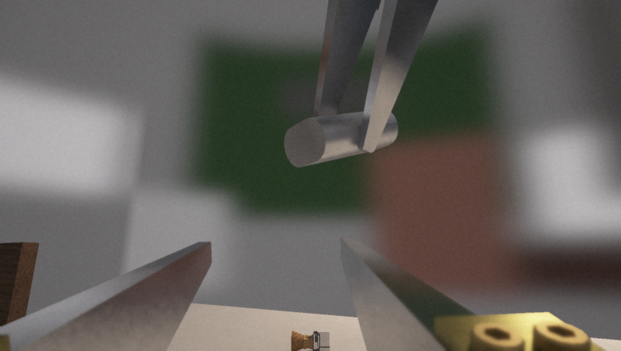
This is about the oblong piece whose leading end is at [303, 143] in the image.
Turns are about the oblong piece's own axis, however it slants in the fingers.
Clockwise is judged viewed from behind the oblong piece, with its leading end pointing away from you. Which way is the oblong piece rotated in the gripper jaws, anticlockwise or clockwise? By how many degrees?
23 deg clockwise

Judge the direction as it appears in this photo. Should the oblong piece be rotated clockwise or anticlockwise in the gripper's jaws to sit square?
Clockwise

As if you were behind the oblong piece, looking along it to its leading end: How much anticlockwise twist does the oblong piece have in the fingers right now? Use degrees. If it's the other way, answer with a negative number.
-23

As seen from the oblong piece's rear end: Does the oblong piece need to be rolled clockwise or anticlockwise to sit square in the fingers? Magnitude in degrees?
23 deg anticlockwise
